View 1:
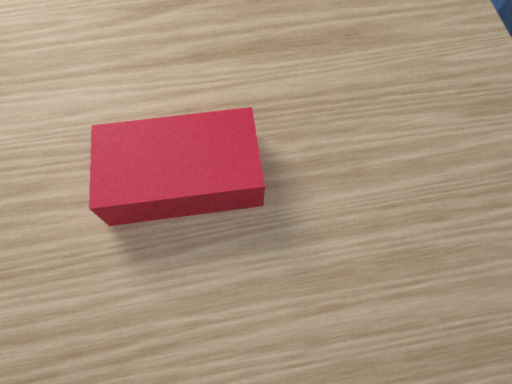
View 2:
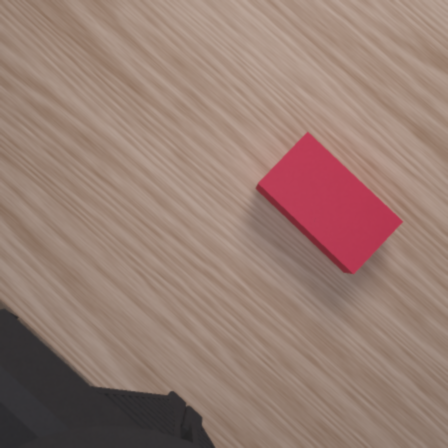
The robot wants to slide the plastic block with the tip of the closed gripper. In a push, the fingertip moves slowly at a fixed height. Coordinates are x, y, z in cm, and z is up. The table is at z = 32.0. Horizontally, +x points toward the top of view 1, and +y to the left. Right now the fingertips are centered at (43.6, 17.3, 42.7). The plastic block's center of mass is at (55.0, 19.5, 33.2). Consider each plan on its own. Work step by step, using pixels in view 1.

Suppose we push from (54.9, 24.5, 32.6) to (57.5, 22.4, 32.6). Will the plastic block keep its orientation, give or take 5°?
Center of mass: (180, 166)
Path: (74, 174) to (127, 126)
Looking along the push, its line passes 3.8 cm left of the center of mass.
Pushing on the left turns it clockwise.
Answer: No

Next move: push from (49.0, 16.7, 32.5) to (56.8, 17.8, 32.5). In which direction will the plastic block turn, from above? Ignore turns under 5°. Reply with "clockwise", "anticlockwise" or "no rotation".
Center of mass: (180, 166)
Path: (241, 306) to (221, 140)
Looking along the push, its line passes 2.0 cm right of the center of mass.
Pushing on the right turns it counterclockwise.
Answer: anticlockwise

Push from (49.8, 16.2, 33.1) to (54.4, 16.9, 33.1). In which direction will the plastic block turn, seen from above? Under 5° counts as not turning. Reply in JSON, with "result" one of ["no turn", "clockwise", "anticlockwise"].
Center of mass: (180, 166)
Path: (253, 284) to (239, 180)
Looking along the push, its line passes 2.6 cm right of the center of mass.
Pushing on the right turns it counterclockwise.
Answer: {"result": "anticlockwise"}

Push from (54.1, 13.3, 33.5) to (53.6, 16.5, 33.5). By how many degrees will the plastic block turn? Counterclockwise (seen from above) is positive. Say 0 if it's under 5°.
Center of mass: (180, 166)
Path: (321, 182) to (247, 191)
Looking along the push, its line passes 1.8 cm left of the center of mass.
Pushing on the left turns it clockwise.
Answer: -7
